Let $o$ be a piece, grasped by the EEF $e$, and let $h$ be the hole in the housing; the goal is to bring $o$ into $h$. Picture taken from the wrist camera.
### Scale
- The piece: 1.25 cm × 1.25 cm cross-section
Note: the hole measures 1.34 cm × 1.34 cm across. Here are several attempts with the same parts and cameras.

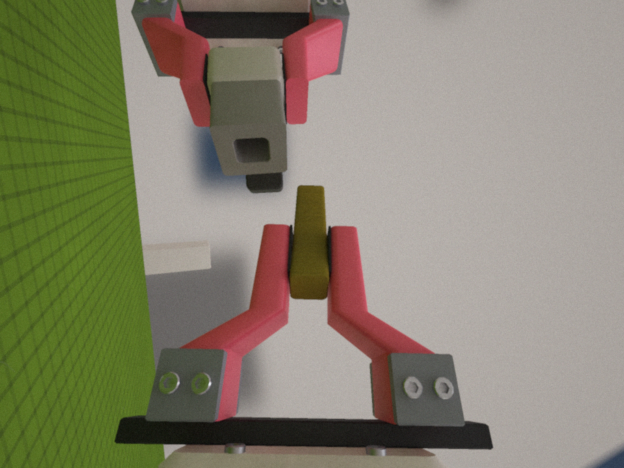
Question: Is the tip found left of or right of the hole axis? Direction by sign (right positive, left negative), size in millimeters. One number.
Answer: 22.7

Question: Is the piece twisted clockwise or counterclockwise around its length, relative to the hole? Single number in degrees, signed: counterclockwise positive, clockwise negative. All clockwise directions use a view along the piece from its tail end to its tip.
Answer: 0

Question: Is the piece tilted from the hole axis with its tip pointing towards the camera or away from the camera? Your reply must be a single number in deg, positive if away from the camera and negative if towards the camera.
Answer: 23
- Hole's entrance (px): (252,151)
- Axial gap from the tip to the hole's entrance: 7.0 mm

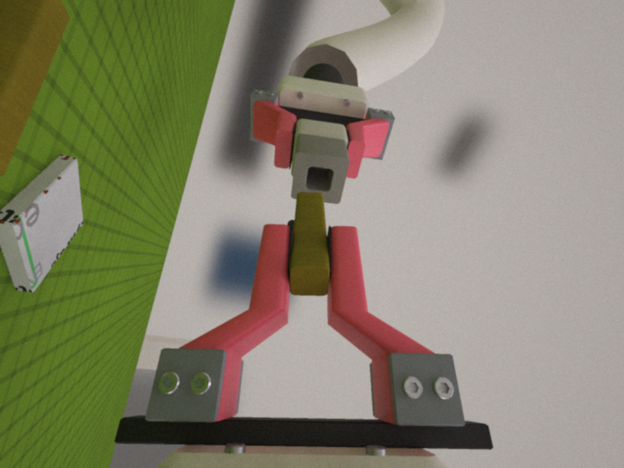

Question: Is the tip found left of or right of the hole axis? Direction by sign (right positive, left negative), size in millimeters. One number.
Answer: -4.7

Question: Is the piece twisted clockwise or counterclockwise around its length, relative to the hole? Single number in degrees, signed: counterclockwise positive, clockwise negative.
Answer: 6

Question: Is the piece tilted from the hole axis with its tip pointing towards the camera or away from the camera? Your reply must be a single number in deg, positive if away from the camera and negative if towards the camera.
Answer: 7
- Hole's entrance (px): (319,179)
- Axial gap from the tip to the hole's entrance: 21.4 mm

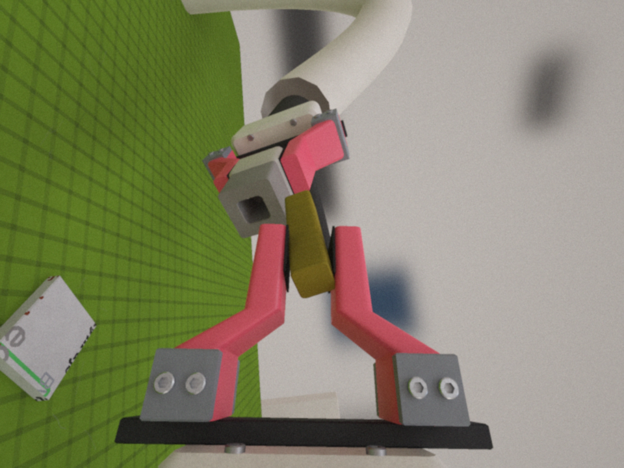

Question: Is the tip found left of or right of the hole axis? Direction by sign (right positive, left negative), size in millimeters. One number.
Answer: 20.8

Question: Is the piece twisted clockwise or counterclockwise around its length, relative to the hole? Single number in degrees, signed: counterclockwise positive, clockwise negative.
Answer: -2

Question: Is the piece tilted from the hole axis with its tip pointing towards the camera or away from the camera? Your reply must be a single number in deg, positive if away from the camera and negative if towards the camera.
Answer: 4
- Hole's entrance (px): (254,210)
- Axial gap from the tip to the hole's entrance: 4.8 mm

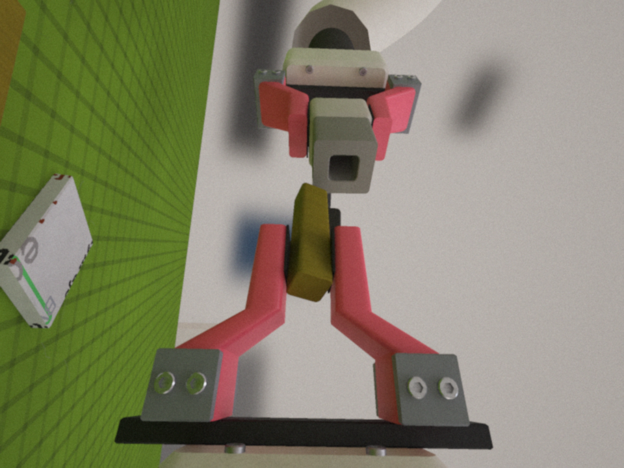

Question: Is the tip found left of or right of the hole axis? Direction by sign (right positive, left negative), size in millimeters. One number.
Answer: -16.3

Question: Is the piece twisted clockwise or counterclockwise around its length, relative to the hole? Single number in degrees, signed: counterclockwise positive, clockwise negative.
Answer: -22

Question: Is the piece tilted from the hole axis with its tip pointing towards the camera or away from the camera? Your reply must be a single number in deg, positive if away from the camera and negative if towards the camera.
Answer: 5
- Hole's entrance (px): (343,168)
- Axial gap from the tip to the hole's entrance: 6.0 mm

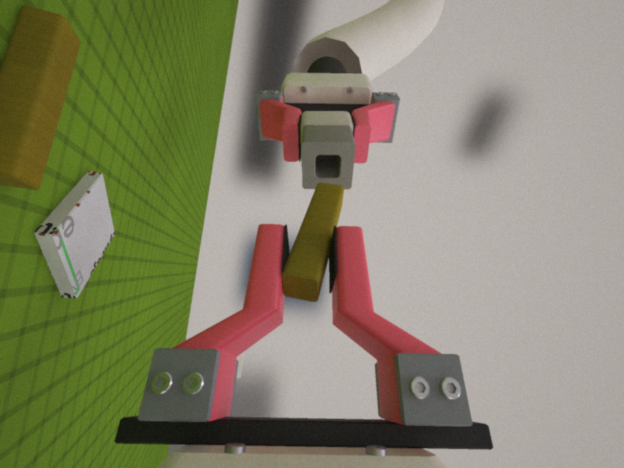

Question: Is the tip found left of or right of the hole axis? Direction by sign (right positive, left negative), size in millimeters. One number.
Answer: 0.0

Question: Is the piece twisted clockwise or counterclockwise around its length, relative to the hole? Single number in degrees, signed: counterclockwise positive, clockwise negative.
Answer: -1

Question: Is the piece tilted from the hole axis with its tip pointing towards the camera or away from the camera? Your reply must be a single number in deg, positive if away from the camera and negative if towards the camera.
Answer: -1
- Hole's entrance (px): (327,166)
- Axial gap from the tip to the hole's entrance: 28.4 mm

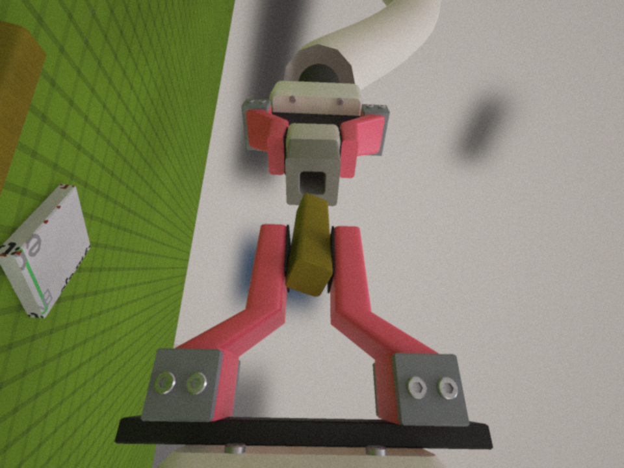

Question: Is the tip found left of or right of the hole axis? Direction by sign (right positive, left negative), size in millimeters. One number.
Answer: -0.1

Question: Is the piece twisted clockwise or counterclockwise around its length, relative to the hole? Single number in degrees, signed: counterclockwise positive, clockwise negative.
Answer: -21

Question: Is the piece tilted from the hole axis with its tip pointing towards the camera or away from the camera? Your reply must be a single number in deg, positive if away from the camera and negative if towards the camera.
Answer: 10
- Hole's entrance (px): (312,183)
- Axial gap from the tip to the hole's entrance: 18.4 mm

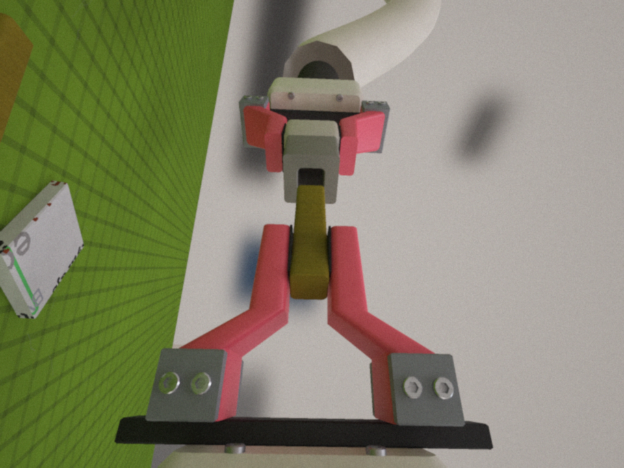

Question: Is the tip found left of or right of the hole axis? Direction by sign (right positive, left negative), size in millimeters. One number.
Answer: 0.0

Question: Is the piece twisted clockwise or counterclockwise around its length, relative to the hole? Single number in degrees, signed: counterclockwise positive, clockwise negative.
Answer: 0

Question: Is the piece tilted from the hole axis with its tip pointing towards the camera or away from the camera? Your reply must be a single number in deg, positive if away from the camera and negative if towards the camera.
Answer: 0
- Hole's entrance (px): (310,180)
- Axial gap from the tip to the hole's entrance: 15.3 mm

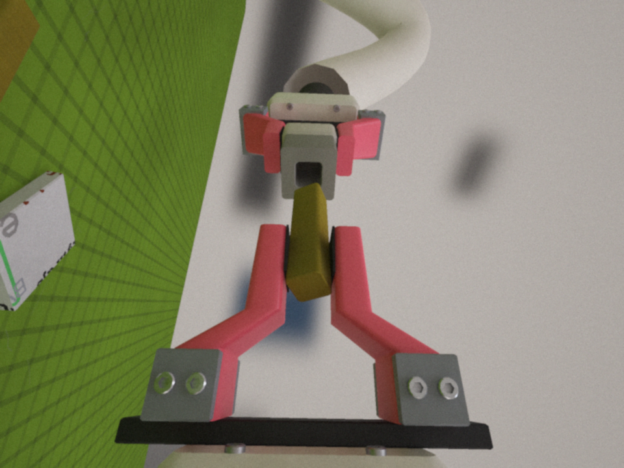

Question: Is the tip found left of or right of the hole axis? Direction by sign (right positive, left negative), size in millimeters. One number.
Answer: 1.2

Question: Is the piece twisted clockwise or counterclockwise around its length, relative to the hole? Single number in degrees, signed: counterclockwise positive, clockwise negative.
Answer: 24

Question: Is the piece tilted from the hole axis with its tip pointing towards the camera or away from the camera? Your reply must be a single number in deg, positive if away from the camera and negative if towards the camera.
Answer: -7
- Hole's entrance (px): (308,175)
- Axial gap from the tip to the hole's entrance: 16.3 mm
